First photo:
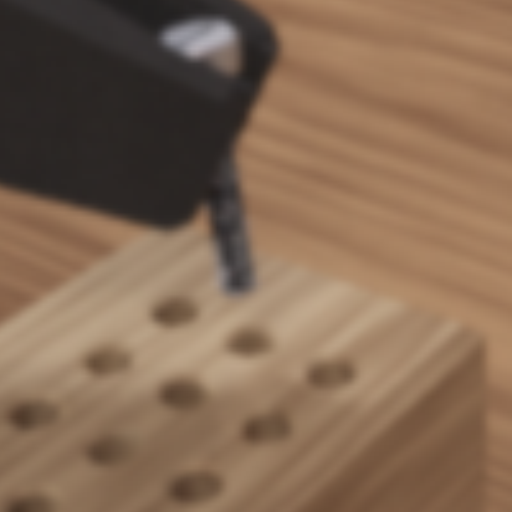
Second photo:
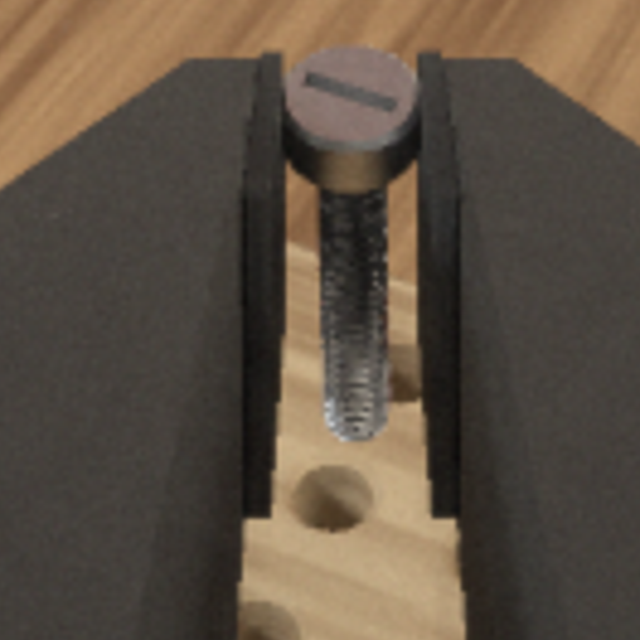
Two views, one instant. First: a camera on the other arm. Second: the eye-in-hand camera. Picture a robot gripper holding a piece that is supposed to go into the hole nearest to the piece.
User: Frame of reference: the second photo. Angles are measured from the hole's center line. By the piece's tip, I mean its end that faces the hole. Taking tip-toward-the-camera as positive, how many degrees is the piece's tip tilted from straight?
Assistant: -4 degrees
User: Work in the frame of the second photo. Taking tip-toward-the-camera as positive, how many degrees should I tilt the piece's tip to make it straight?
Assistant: 4 degrees
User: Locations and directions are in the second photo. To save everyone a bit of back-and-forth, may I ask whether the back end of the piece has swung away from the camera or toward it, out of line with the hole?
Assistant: Toward
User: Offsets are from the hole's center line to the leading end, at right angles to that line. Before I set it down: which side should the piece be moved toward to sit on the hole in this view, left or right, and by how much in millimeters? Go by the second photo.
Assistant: Left, 1.4 millimeters
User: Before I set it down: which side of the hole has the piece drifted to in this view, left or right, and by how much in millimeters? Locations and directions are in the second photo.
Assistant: Right, 1.4 millimeters
